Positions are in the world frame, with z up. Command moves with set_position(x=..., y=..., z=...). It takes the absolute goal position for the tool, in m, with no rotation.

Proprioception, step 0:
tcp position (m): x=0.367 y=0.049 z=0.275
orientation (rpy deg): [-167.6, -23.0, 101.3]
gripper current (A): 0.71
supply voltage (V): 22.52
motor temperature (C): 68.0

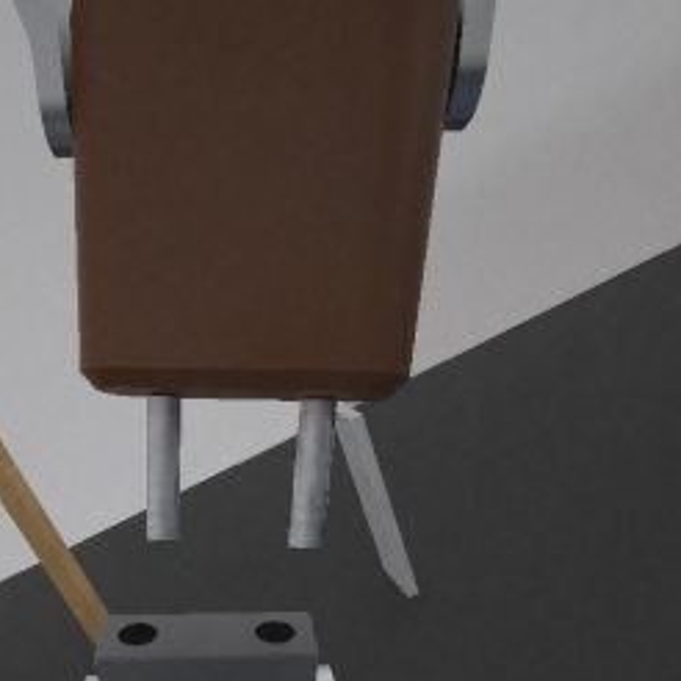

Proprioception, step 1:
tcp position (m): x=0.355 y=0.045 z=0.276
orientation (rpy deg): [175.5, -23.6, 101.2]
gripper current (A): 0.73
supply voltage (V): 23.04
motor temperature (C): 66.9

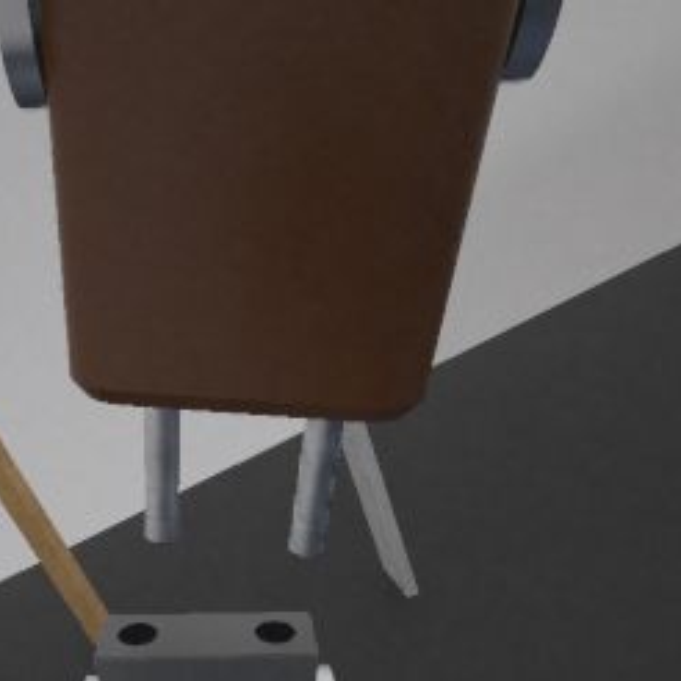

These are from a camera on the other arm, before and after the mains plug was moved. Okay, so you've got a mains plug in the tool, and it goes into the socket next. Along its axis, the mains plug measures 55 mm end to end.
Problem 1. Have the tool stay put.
set_position(x=0.355, y=0.045, z=0.276)
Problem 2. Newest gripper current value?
0.73 A
